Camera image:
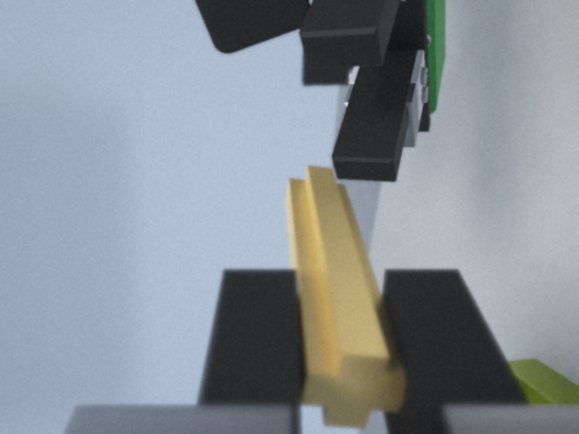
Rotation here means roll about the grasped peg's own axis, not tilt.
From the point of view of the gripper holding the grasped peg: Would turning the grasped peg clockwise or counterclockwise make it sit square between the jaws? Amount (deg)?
Counterclockwise, 8 deg
